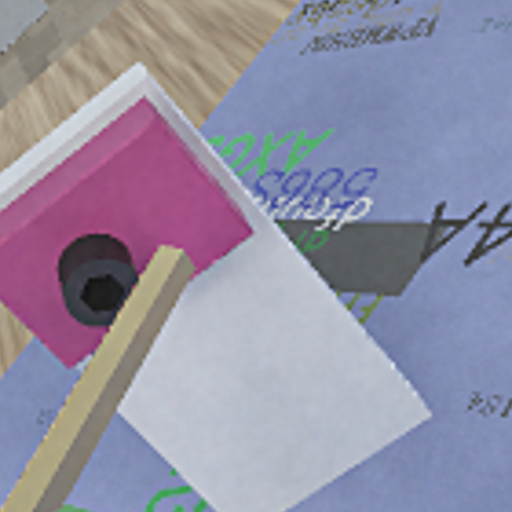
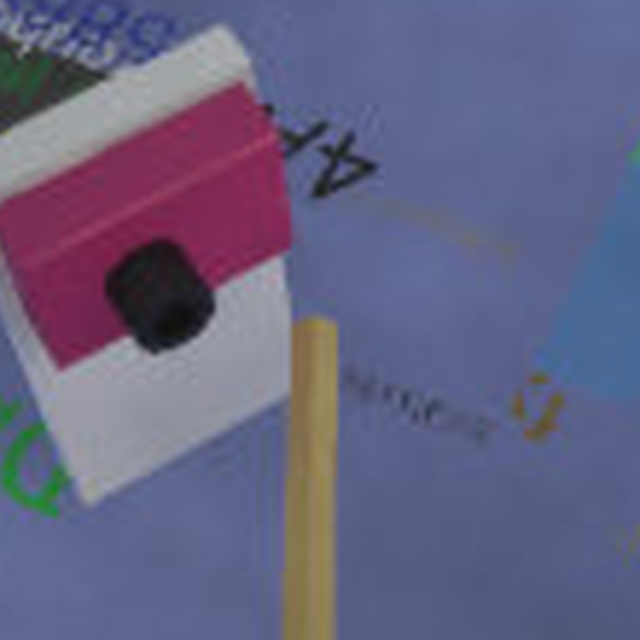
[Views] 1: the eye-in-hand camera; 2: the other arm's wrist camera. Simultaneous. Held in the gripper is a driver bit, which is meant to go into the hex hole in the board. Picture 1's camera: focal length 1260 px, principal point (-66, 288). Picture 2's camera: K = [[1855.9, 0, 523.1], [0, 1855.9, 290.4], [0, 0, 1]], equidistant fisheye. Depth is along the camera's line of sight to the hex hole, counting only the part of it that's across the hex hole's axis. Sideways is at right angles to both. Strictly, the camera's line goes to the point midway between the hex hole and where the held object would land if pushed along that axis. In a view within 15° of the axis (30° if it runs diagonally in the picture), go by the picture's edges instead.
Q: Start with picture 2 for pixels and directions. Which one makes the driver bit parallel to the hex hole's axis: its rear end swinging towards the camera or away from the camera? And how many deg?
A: 16 degrees away
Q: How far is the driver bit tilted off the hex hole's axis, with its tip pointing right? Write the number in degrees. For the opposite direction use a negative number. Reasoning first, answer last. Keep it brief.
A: Tip at (315, 329)
30 mm back along its center line: (309, 573)
If it were straight, that would be at (472, 547)
The difference has a component of 148.2 px left
At about 10.34 px/mm, that's 148.2 / 10.34 = 14.3 mm
Its rear end leans asin(14.3 / 30) = 28° that way, so its tip points right
Answer: 28
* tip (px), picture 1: (174, 262)
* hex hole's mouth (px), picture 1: (102, 293)
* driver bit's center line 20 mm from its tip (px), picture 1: (109, 374)
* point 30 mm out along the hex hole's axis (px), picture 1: (138, 424)
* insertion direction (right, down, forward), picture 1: [-0.01, -0.46, 0.89]
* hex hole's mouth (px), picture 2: (176, 321)
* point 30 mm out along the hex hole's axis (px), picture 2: (318, 533)
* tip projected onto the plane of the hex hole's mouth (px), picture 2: (264, 256)
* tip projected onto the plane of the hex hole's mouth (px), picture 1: (158, 222)
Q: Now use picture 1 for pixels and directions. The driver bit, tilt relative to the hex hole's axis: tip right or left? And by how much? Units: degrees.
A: 32 degrees right
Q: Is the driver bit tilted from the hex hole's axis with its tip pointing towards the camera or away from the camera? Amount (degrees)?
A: 4 degrees towards
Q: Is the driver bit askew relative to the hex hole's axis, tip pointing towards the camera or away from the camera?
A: towards
